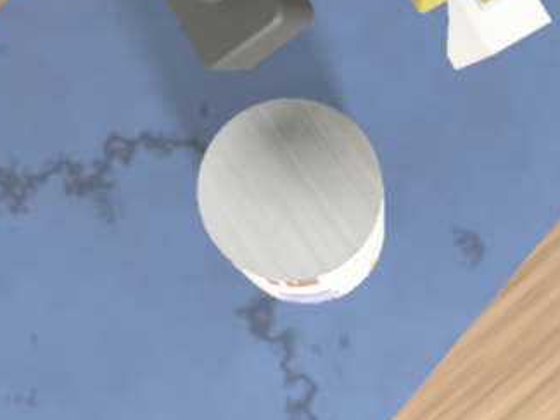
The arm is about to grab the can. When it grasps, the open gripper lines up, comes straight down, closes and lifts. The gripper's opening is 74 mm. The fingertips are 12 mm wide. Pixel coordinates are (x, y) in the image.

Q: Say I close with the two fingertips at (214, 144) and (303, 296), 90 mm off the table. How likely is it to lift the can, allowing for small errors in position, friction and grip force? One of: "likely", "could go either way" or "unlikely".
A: could go either way
